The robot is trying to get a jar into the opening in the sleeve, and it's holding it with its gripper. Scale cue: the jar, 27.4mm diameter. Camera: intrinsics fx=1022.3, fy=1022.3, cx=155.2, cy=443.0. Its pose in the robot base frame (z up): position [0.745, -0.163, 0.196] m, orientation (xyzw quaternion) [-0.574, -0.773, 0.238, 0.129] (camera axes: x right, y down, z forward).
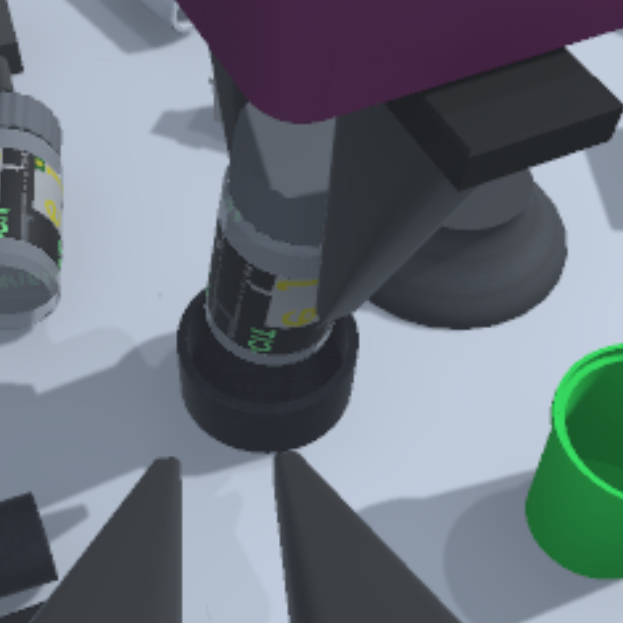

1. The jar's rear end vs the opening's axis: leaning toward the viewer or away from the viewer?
Toward
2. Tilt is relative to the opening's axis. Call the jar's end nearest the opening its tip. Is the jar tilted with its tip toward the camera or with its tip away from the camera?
It's tilted 7° with its tip away from the camera.
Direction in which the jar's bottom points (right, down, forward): [-0.03, 0.40, 0.92]
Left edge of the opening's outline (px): x=186, y=334
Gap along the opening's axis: 0.62 cm
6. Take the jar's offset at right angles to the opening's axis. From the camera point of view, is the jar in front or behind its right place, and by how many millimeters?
Behind, 1.5 mm
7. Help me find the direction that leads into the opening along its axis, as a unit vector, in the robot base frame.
[0.00, 0.00, -1.00]
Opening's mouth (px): x=267, y=336
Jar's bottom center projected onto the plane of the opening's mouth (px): x=267, y=330
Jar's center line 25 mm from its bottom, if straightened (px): x=271, y=231
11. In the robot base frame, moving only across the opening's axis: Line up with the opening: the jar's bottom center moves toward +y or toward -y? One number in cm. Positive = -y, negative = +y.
-0.02
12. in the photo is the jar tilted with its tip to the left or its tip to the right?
left
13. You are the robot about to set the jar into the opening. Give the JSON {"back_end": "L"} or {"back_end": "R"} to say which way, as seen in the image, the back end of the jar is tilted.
{"back_end": "R"}
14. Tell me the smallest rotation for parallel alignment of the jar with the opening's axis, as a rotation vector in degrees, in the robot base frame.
[8, -5, 0]
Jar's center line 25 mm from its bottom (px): x=285, y=245
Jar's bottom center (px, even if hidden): x=268, y=313
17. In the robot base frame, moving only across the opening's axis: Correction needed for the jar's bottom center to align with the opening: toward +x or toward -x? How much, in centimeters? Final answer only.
+x, 0.15 cm
